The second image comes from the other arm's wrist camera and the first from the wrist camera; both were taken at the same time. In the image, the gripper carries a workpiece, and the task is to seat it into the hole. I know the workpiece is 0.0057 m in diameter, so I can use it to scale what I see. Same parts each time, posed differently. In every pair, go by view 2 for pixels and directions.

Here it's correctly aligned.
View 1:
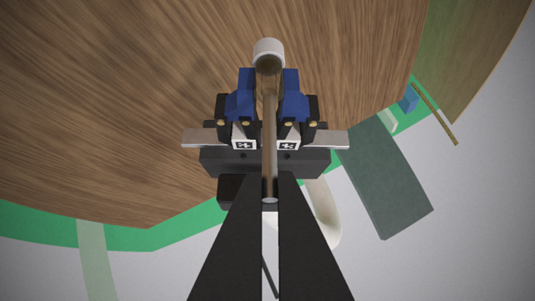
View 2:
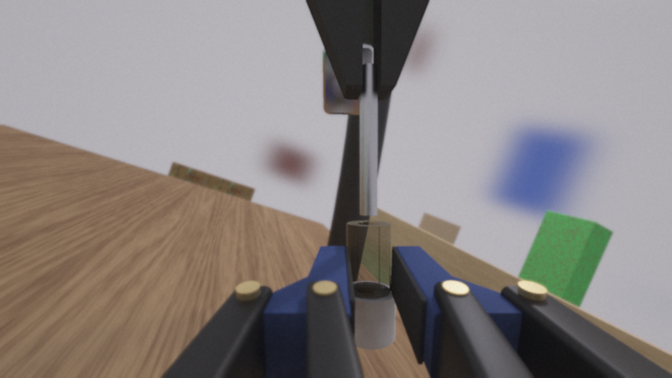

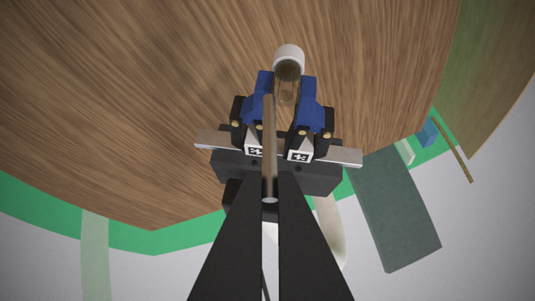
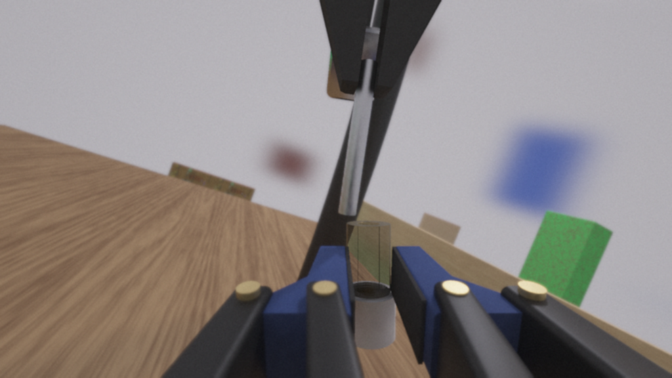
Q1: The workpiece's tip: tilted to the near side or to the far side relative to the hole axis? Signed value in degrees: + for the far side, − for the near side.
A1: 4
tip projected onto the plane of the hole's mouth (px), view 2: [347, 223]

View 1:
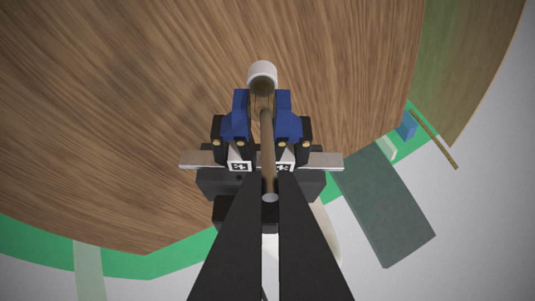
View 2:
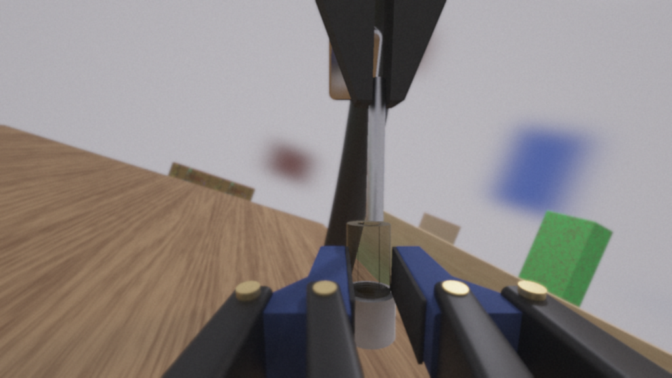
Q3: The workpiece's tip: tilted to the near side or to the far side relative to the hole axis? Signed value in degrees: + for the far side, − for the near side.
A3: -6
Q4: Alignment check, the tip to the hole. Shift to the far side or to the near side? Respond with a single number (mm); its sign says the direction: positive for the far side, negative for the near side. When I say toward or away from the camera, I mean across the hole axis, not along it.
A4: 0
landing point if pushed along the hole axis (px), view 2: [374, 223]
